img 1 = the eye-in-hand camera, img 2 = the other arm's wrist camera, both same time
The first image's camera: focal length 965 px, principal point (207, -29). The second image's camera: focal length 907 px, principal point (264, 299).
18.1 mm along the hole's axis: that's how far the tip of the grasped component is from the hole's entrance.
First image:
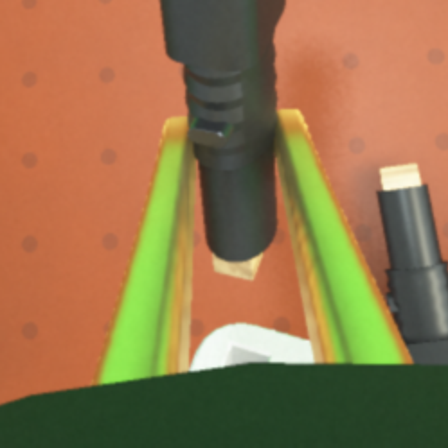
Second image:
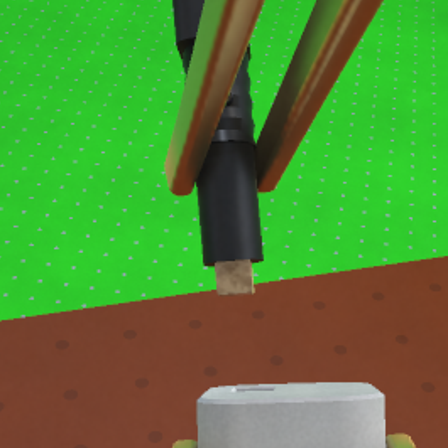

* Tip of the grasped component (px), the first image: (243, 253)
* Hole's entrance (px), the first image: (240, 375)
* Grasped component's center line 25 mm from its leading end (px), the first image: (235, 148)
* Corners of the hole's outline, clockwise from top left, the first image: (231, 343), (269, 354), (250, 410), (210, 397)
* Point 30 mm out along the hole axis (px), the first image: (241, 265)
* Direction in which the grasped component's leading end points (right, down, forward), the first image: [0.07, 0.84, 0.54]
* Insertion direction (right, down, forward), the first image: [0.02, 0.83, 0.56]
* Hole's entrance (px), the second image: (253, 388)
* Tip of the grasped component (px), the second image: (236, 294)
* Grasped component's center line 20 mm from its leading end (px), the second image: (227, 196)
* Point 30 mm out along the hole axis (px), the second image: (248, 229)
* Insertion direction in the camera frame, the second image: [0.03, 1.00, -0.02]
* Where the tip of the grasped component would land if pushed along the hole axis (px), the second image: (239, 384)
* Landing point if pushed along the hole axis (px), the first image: (242, 317)
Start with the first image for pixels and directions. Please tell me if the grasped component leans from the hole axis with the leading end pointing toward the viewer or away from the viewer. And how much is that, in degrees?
1° toward
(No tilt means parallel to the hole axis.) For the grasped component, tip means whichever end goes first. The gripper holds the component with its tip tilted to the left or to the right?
The tip is tilted to the right.
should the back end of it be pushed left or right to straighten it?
right
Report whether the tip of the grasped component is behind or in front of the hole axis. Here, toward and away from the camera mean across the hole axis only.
Behind
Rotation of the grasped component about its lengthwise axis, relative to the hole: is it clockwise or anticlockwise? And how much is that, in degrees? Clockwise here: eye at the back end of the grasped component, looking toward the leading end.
0°
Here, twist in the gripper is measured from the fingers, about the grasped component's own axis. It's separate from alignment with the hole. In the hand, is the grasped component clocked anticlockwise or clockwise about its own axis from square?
Clockwise
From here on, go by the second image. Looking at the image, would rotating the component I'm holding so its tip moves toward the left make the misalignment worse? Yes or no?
No
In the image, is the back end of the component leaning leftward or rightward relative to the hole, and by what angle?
Leftward, 3°
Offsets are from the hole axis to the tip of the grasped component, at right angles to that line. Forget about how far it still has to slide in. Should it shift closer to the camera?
Yes
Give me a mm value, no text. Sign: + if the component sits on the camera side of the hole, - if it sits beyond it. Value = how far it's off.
-12
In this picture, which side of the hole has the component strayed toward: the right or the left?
It has strayed toward the left.
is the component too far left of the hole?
yes
